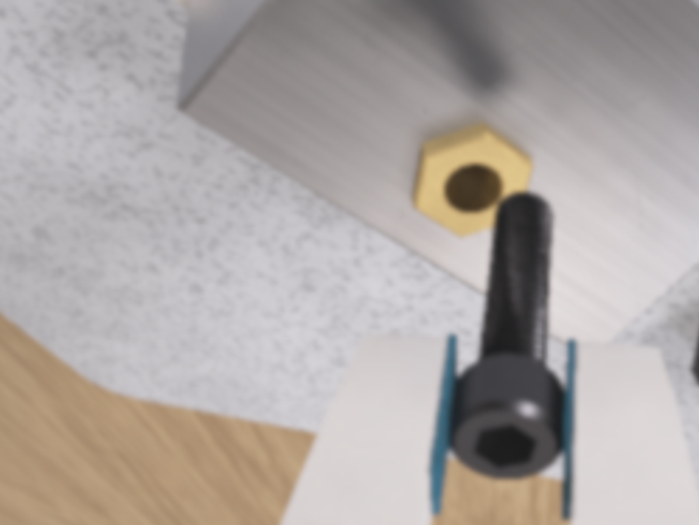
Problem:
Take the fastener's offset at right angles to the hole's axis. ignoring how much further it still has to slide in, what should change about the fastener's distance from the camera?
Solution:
make it farther
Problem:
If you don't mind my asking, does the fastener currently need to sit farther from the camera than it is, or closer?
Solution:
farther
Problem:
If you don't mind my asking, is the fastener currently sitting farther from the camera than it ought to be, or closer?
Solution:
closer
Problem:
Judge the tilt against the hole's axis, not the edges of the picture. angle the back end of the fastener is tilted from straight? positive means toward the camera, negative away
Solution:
+2°
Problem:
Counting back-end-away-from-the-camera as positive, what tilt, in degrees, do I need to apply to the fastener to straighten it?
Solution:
2 degrees
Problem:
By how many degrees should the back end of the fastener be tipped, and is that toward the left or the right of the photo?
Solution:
11°, toward the right.
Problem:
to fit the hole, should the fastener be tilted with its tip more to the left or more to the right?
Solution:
left
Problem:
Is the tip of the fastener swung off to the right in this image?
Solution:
Yes.
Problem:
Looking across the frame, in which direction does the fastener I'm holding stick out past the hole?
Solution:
To the right.
